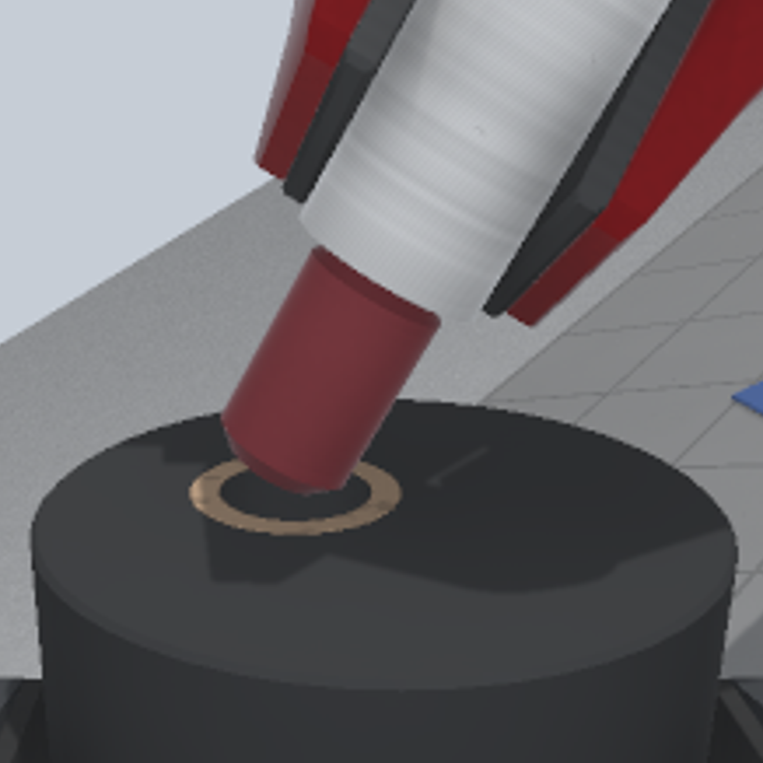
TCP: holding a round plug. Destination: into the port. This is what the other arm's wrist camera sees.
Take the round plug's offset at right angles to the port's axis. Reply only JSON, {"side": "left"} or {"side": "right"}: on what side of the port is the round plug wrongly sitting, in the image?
{"side": "left"}

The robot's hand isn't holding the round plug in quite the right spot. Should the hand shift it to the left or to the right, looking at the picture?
It should shift it to the right.

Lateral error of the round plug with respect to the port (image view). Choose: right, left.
Left

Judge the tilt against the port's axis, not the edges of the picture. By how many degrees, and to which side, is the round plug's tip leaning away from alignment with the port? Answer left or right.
29 degrees, left

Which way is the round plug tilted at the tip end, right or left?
Left
